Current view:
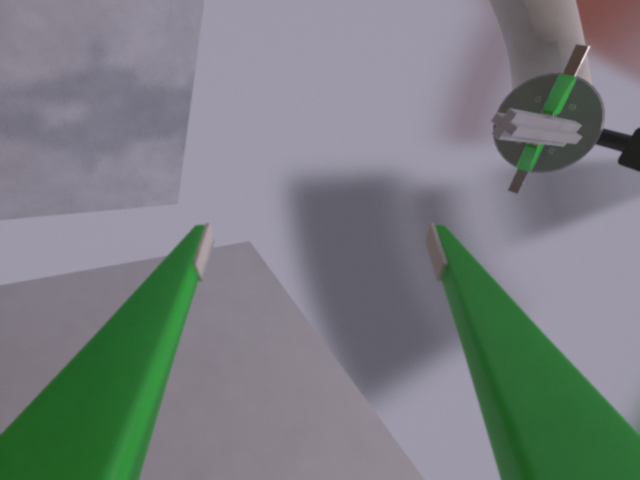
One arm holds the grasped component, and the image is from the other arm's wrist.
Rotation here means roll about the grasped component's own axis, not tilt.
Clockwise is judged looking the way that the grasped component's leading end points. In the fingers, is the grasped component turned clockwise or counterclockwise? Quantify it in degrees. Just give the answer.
15° counterclockwise
